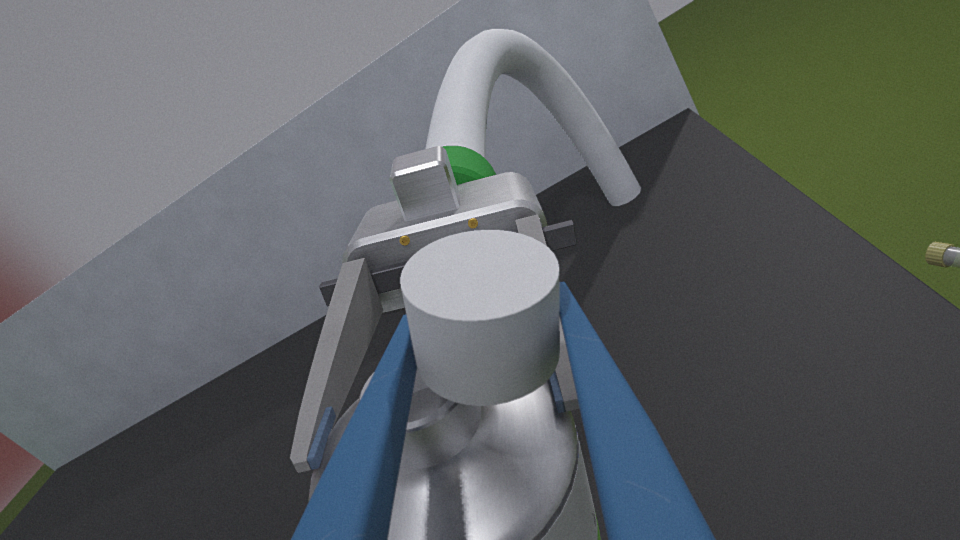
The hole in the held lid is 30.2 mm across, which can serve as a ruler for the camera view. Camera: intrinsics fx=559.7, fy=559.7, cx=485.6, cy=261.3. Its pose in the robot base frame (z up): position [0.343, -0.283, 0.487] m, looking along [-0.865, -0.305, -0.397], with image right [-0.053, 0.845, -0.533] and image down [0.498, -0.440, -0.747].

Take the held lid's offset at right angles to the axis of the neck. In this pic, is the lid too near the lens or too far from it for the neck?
Too near

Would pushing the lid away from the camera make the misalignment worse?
No

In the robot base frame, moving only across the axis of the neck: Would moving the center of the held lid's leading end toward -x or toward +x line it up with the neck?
-x

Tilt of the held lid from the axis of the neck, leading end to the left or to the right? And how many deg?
left, 8.5°

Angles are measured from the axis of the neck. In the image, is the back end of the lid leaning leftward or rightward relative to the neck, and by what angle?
Rightward, 8.5°

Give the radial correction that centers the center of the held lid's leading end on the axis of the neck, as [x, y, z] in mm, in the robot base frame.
[-1.2, -20.9, 7.2]

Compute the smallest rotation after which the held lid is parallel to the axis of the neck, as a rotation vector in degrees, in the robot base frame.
[9, 0, -1]

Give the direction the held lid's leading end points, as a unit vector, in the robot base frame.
[-0.06, -0.47, -0.88]

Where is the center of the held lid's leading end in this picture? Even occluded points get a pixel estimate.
[487, 352]

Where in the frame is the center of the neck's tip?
[412, 385]

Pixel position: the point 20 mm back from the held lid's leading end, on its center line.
[480, 285]

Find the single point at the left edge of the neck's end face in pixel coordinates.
[360, 406]

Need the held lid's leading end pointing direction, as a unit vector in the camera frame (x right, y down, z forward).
[0.08, 0.83, 0.55]

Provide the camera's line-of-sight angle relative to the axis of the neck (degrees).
48.5°

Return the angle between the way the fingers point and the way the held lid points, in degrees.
83.3°

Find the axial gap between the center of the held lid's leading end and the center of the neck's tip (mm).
9 mm

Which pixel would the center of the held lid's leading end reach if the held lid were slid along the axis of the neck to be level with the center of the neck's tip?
[495, 377]

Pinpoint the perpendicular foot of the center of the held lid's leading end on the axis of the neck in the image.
[402, 361]
